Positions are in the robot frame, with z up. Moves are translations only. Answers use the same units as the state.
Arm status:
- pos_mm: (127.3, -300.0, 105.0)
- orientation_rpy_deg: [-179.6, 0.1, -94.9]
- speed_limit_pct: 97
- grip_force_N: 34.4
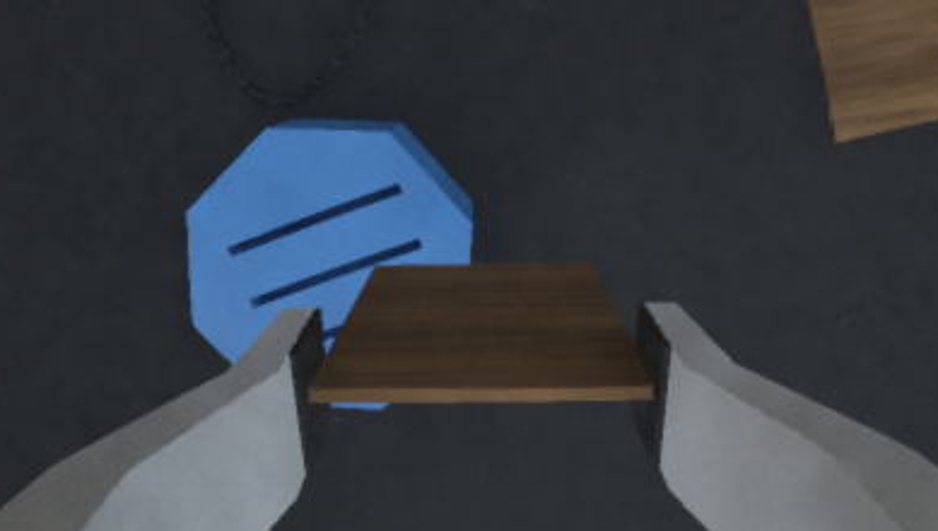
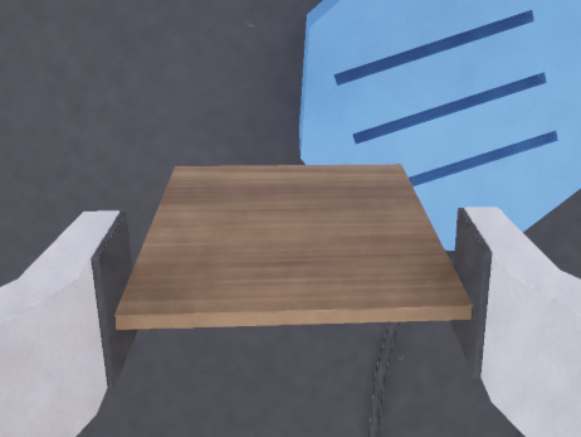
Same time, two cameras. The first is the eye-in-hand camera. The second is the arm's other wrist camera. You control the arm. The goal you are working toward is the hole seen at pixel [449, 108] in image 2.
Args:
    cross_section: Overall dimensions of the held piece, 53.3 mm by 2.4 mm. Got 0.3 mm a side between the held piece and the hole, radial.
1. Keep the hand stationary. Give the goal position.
(127.3, -300.0, 105.0)
